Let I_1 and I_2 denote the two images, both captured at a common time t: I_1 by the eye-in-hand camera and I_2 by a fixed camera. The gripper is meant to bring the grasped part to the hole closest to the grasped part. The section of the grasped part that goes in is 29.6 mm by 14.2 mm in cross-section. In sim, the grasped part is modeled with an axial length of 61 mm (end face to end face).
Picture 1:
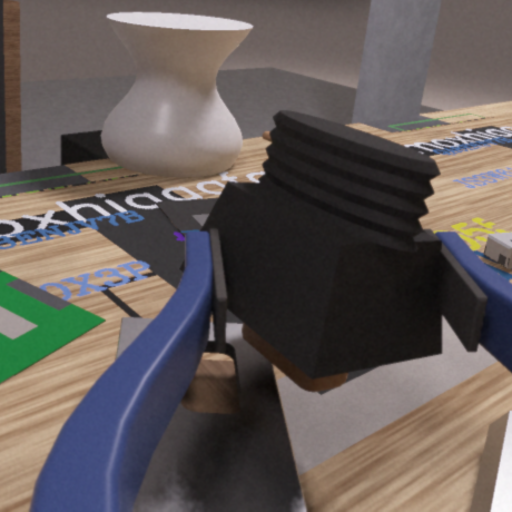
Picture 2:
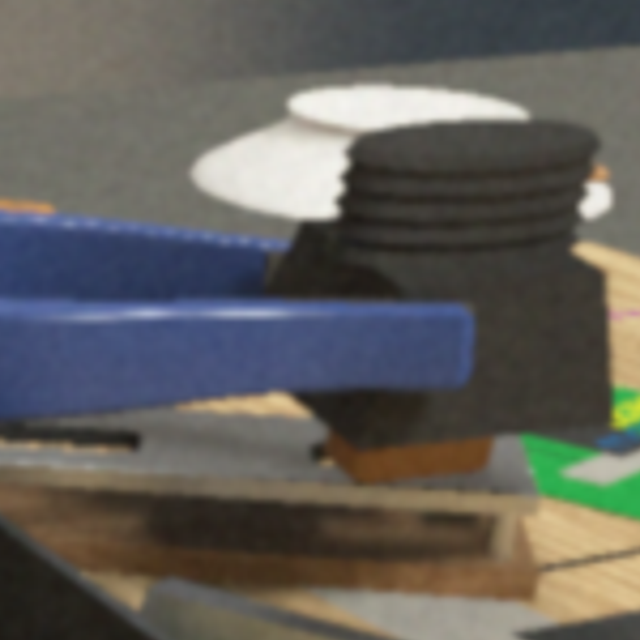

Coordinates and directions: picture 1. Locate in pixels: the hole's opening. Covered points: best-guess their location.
(209, 373)
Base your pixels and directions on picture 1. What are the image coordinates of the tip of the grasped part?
(290, 358)
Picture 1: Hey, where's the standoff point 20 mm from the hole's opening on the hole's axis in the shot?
(216, 306)
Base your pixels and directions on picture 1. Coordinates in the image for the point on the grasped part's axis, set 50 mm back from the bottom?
(338, 175)
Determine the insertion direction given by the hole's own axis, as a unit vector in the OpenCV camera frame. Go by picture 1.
[-0.07, 0.94, 0.33]
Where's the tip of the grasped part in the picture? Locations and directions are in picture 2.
(405, 461)
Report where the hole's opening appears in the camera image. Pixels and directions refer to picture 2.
(392, 457)
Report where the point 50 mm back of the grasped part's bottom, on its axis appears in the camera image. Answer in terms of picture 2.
(463, 197)
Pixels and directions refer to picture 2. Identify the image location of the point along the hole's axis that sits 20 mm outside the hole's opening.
(405, 354)
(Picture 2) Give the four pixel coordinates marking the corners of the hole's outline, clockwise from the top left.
(308, 440), (472, 450), (479, 475), (310, 464)
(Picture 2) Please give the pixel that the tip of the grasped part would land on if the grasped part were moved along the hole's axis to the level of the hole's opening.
(401, 490)
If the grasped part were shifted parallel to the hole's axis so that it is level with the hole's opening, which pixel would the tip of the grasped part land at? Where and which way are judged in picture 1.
(287, 376)
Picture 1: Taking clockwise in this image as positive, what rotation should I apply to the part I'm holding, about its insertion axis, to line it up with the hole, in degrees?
+30.5°
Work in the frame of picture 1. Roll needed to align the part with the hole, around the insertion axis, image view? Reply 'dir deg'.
cw 30.5
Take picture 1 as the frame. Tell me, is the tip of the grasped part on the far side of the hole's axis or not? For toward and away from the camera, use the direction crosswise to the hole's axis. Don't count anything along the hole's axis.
Yes
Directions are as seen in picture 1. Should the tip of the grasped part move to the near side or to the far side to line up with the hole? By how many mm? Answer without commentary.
Near side, 4.2 mm
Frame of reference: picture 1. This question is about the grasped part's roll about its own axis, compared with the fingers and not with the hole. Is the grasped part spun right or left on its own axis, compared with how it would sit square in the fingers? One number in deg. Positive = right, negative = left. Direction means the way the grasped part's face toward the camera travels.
31.2
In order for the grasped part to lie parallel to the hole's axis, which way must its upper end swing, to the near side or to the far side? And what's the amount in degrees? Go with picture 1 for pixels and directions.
Near side, 5.4 deg
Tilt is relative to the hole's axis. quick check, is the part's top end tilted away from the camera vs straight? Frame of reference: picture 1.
yes
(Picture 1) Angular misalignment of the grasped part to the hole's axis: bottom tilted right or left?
Left
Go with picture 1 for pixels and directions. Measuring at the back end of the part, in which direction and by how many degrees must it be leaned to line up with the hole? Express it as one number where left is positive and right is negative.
+6.1°
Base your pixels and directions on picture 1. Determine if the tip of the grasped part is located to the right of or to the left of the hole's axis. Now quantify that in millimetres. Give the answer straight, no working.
Right, 20.1 mm
